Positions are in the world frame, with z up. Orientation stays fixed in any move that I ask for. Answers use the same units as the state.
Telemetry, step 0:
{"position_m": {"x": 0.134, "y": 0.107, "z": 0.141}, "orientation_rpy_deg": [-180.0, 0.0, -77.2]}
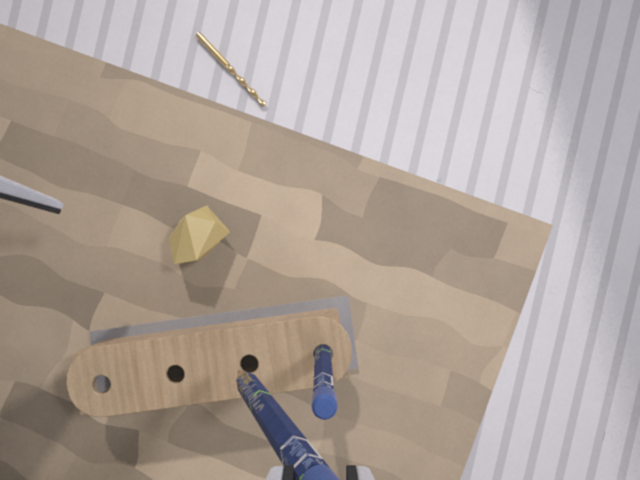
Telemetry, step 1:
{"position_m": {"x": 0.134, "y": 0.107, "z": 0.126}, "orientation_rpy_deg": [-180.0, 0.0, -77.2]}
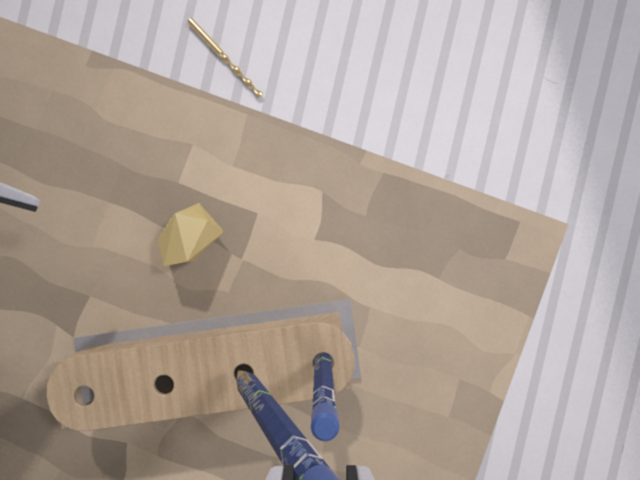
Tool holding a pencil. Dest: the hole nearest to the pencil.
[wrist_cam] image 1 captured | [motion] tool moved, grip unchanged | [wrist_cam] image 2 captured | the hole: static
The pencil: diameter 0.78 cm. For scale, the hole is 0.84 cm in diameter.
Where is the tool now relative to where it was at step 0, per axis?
{"x": 0.000, "y": 0.000, "z": -0.015}

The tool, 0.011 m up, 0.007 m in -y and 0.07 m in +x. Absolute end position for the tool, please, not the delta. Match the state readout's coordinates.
{"x": 0.204, "y": 0.100, "z": 0.137}
